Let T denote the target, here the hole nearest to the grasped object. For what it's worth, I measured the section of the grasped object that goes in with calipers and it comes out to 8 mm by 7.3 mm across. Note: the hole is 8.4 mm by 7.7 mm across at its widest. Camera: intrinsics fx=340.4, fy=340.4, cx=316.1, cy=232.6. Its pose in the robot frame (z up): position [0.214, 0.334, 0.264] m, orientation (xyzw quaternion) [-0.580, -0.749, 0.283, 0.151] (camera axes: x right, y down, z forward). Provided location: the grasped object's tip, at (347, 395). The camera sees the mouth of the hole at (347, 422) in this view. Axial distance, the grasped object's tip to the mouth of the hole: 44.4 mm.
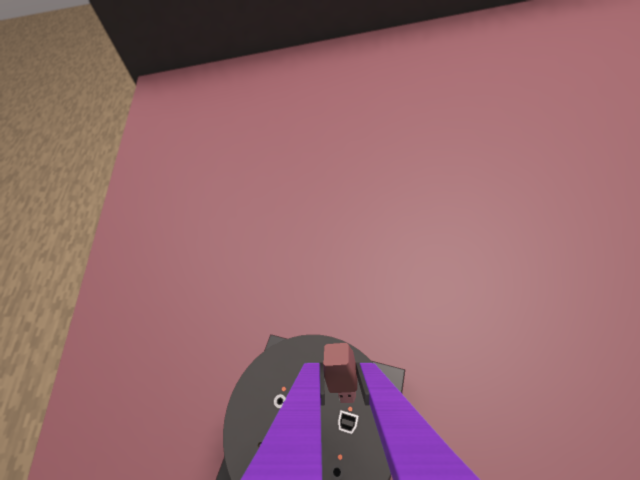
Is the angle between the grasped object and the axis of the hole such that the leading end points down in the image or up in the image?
down
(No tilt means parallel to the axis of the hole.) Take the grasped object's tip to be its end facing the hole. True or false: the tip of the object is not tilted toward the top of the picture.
True
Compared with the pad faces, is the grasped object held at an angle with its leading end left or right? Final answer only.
right
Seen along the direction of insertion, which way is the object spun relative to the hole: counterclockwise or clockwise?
It's spun counterclockwise.
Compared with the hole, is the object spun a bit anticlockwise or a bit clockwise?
anticlockwise
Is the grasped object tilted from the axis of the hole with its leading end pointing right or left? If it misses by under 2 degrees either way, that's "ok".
right
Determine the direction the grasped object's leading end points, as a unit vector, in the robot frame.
[0.28, 0.19, -0.94]
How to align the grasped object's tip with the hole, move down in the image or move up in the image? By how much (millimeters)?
down, 4.4 mm
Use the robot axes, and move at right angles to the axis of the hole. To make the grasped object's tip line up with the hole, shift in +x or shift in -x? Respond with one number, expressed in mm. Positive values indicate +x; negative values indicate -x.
4.7
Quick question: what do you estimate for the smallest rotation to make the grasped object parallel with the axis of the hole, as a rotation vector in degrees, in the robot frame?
[-11, 16, 0]
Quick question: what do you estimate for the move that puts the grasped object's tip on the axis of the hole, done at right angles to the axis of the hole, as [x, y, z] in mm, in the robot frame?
[4.7, -0.2, 0.0]
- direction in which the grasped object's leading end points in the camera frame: [0.20, 0.82, 0.54]
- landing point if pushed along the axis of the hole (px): (349, 413)
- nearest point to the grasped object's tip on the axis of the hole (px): (344, 406)
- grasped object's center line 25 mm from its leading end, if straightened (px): (345, 381)
